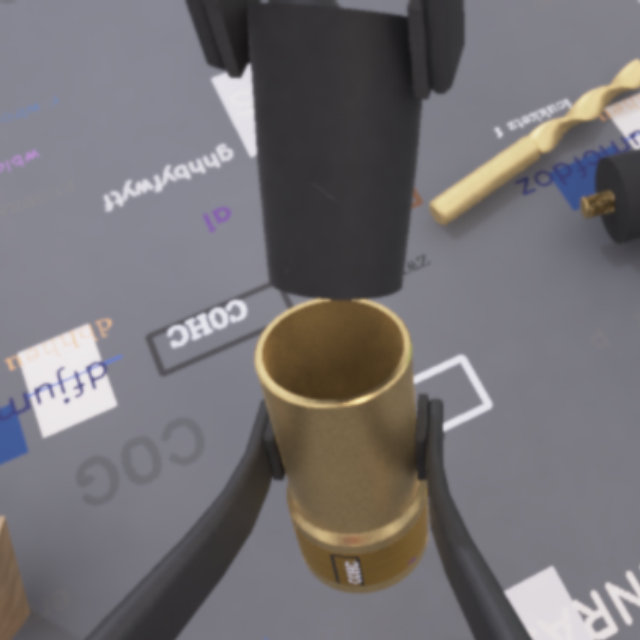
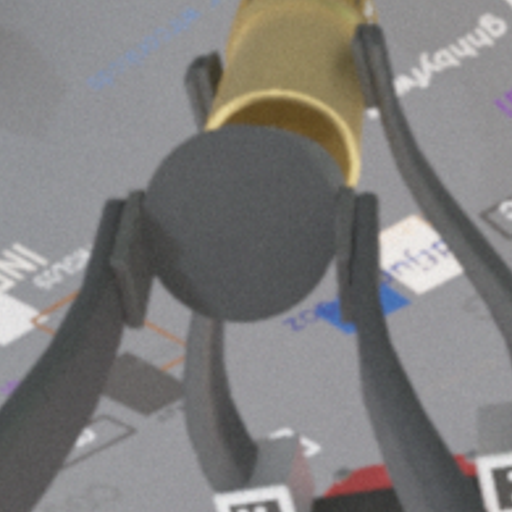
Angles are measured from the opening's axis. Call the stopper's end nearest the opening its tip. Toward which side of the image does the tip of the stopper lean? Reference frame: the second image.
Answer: Right
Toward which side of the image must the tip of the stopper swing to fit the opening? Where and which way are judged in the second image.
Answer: Left
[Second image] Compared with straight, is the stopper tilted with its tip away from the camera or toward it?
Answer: It's tilted with its tip away from the camera.
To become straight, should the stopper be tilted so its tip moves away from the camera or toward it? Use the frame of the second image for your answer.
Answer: It should be tilted so its tip moves toward the camera.
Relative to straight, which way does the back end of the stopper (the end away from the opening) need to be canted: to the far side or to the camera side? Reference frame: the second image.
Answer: Far side
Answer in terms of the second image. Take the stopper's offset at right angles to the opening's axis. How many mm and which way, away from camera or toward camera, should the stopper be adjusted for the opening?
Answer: 1.9 mm away from the camera.
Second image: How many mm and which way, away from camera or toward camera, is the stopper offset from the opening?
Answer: 1.9 mm toward the camera.
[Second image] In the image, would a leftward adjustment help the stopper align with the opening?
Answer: Yes
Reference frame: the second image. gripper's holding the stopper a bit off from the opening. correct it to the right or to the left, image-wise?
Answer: to the left
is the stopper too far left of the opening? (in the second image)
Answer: no
